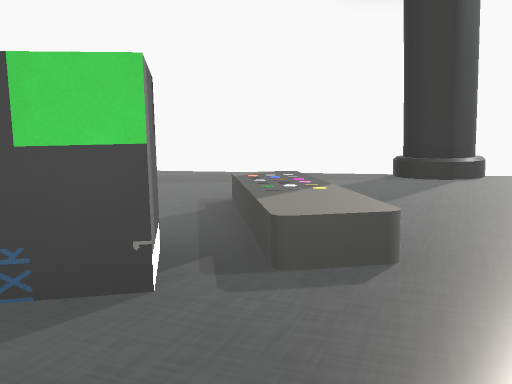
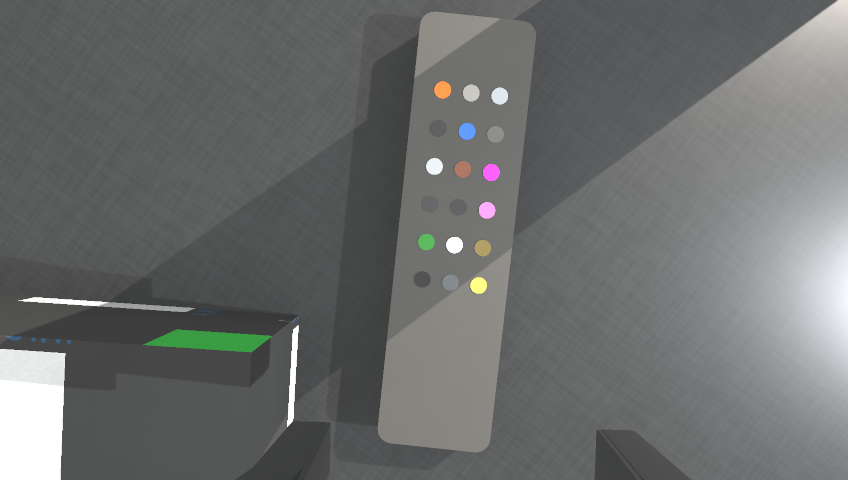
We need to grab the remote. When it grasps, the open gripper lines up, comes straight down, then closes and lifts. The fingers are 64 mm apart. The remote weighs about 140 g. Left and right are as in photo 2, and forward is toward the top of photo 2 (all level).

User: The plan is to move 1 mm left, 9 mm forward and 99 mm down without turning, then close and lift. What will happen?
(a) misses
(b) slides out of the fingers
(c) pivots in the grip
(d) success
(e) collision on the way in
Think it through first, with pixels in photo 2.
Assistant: Open fingertips: (368, 336) and (523, 340)
Their height above the table: 27 mm
Way in: clear.
Between the pads: nothing. They close 7 mm short of it.
Answer: a
